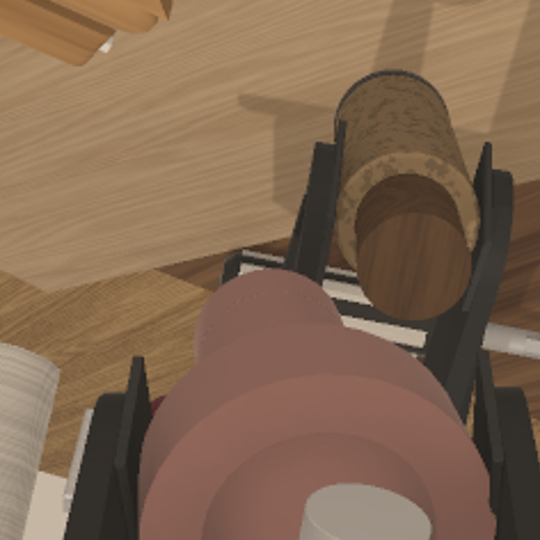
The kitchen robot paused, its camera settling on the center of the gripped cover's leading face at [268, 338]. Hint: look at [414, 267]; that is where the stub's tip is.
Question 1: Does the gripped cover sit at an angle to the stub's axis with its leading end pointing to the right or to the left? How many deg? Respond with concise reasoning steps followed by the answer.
Leading end at [268, 338]
30 mm back along its center line: [297, 449]
If it were straight, that would be at [253, 451]
The difference has a component of 42.9 px to the right
At about 9.43 px/mm, that's 42.9 / 9.43 = 4.5 mm
Its back end leans asin(4.5 / 30) = 9° that way, so its leading end points to the left
Answer: left, 9°

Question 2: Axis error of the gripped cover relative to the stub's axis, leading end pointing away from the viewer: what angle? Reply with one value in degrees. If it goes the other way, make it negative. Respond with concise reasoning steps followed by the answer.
Leading end at [268, 338]
30 mm back along its center line: [297, 449]
If it were straight, that would be at [253, 451]
The difference has a component of 0.3 px toward the viewer
At about 8.4 px/mm, that's 0.3 / 8.4 = 0.0 mm
Its back end leans asin(0.0 / 30) = 0° that way
Answer: 0

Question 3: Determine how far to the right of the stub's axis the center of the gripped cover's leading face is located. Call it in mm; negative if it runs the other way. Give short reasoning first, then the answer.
Leading end at [268, 338], stub at [414, 267]
Gap along the axis ≈ 1.6 mm
Pushed straight on, it lands at [269, 333]
Its miss has a component of 145.4 px to the left
Scale that way ≈ 7.85 px/mm
Offset = 145.4 / 7.85 = 18.5 mm
Answer: -18.5

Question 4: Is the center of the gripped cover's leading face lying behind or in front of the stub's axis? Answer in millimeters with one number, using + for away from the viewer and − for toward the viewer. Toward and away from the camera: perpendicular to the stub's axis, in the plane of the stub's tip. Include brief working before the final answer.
Leading end at [268, 338], stub at [414, 267]
Gap along the axis ≈ 1.6 mm
Pushed straight on, it lands at [269, 333]
Its miss has a component of 65.4 px away from the viewer
Scale that way ≈ 7.29 px/mm
Offset = 65.4 / 7.29 = 9.0 mm
Answer: 9.0
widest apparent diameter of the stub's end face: 115 px
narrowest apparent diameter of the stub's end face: 107 px
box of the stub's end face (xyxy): [356, 212, 471, 320]
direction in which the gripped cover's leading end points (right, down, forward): [-0.11, -0.33, 0.94]
